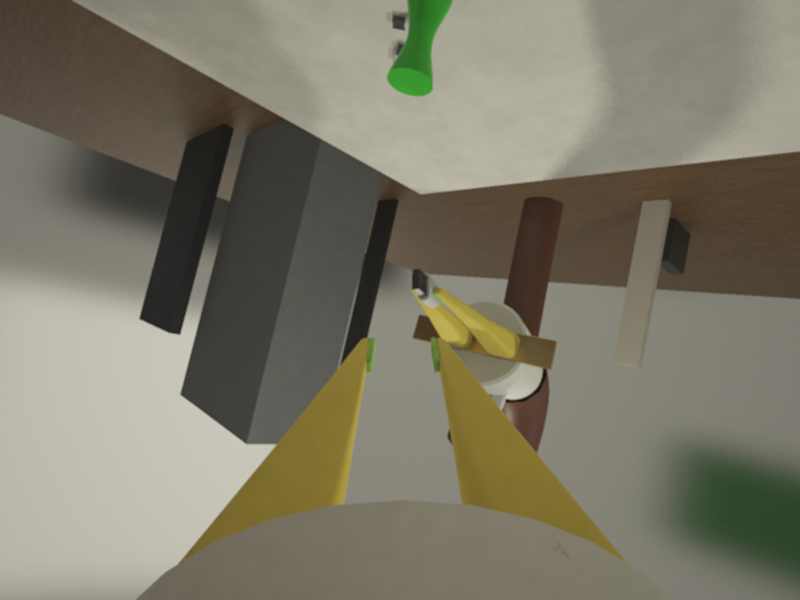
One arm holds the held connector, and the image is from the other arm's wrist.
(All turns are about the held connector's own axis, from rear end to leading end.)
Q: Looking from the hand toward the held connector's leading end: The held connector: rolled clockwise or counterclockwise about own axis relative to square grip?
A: Clockwise

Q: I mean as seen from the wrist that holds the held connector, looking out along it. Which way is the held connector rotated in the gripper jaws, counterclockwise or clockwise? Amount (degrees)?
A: Clockwise, 16°
